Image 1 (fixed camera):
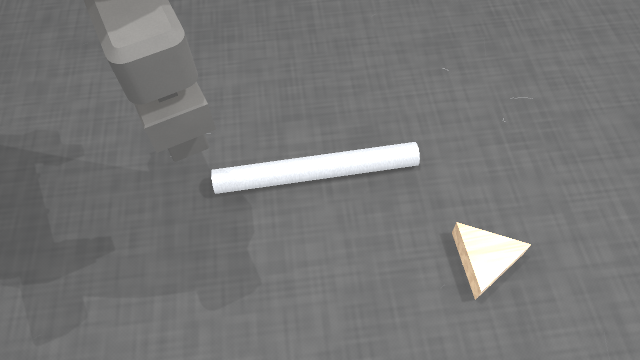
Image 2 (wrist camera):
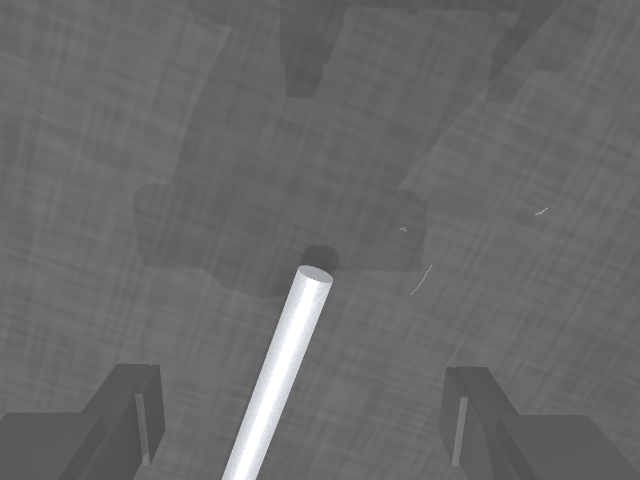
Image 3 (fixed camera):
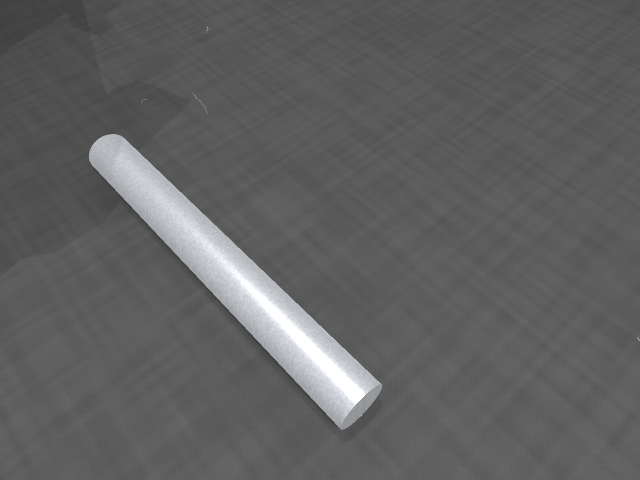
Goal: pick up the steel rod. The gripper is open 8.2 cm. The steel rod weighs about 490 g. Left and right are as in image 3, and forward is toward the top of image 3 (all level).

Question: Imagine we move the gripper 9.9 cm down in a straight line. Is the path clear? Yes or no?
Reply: Yes
